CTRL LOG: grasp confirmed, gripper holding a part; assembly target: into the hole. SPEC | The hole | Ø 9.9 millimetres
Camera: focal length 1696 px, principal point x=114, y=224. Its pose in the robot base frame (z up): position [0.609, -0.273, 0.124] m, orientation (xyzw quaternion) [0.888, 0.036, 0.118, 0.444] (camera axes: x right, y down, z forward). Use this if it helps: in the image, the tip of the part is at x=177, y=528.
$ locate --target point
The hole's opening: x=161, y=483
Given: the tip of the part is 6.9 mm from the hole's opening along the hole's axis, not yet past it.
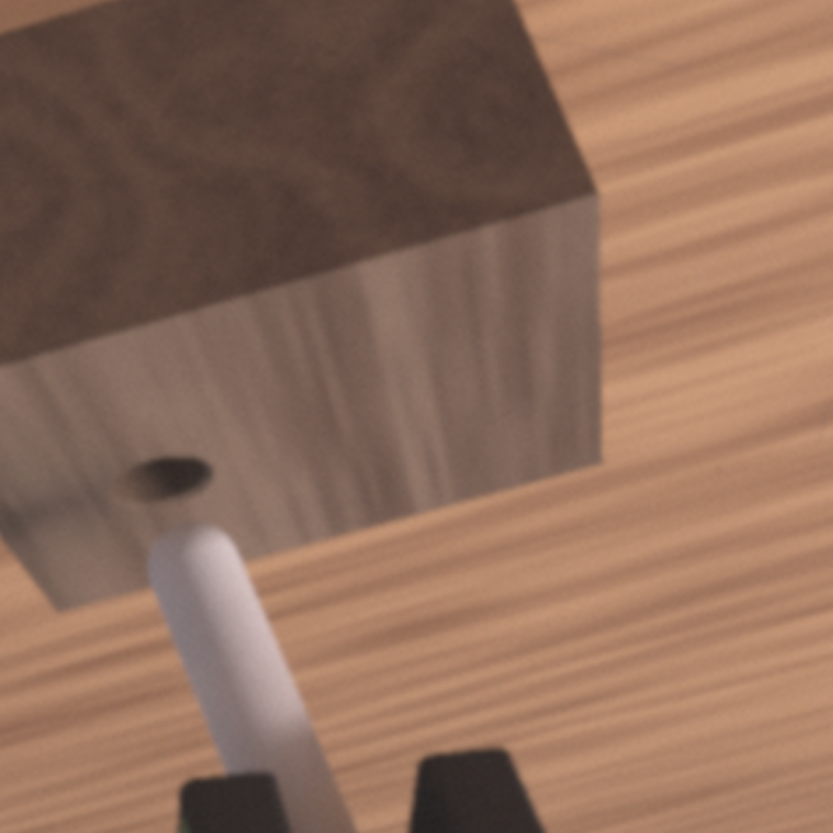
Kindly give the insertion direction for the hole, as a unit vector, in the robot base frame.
[0.00, 0.00, -1.00]
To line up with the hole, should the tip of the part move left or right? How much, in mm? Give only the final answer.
0.6 mm left
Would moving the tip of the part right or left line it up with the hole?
Left
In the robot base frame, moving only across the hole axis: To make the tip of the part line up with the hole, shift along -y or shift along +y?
-y
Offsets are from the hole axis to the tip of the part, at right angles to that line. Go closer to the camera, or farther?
Farther.
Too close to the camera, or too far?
Too close.
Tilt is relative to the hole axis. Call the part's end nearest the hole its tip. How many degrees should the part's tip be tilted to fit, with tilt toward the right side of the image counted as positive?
9°
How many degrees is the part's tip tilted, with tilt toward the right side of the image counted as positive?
-9°
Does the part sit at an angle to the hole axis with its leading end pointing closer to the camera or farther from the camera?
Closer
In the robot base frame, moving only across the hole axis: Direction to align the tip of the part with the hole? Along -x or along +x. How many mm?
0.4 mm +x
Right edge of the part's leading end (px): x=196, y=521
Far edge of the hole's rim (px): x=165, y=504
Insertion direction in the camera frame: [-0.18, -0.80, 0.58]
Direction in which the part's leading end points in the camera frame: [-0.34, -0.78, 0.52]
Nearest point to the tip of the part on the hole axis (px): x=174, y=544
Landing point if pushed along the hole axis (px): x=163, y=466
